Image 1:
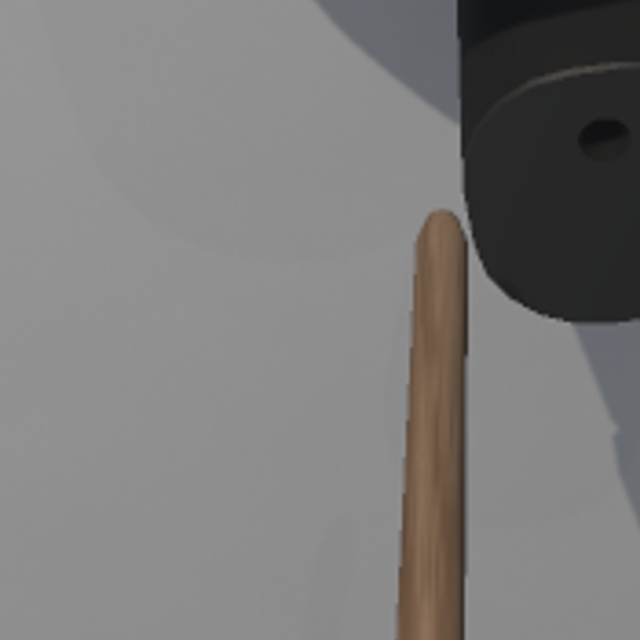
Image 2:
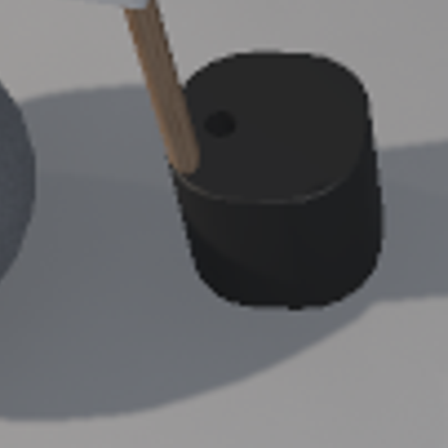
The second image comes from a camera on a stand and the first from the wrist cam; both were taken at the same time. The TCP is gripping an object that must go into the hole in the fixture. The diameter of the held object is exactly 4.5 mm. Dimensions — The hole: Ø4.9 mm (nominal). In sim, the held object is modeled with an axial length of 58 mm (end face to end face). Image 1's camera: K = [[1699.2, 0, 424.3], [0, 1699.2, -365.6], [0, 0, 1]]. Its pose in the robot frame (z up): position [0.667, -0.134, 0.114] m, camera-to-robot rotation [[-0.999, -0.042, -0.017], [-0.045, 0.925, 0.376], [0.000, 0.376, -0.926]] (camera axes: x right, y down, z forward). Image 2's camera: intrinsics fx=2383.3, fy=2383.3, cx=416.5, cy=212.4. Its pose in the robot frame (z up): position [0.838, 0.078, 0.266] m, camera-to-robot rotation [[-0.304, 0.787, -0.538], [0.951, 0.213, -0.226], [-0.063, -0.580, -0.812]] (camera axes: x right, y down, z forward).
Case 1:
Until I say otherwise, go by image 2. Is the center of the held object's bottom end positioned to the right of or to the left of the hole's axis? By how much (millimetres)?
6.1 mm left
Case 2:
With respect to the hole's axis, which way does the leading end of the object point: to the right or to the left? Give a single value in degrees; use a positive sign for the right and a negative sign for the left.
2
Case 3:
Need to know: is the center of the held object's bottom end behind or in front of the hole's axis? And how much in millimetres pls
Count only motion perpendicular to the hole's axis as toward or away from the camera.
13.8 mm in front
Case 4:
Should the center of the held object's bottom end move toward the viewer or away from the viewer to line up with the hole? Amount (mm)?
13.8 mm away
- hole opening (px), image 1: (605, 139)
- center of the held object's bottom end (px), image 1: (442, 223)
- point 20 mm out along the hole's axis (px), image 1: (629, 300)
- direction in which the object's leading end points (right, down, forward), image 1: [0.03, -0.36, 0.93]
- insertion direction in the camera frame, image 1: [0.00, -0.38, 0.93]
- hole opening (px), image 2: (220, 124)
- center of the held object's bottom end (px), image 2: (187, 165)
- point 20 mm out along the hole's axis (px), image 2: (202, 38)
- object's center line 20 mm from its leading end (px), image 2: (162, 80)
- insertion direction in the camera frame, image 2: [0.06, 0.58, 0.81]
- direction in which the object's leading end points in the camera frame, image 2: [0.09, 0.56, 0.82]
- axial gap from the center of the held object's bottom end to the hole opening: 9.7 mm
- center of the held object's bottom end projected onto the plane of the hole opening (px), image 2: (196, 205)
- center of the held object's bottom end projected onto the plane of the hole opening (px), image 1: (441, 149)
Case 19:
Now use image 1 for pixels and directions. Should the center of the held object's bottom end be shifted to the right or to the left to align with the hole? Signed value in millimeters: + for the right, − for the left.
15.1
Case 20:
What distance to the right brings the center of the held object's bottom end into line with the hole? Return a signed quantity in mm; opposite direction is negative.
15.1
